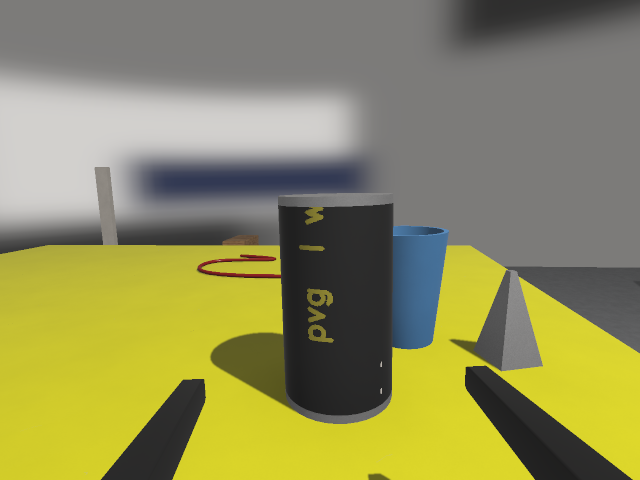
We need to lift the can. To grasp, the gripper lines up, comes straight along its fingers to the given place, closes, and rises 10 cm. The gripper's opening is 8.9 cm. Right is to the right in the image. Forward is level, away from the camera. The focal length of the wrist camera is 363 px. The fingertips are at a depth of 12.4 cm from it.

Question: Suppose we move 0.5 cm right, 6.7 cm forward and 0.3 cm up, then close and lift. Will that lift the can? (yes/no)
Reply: no
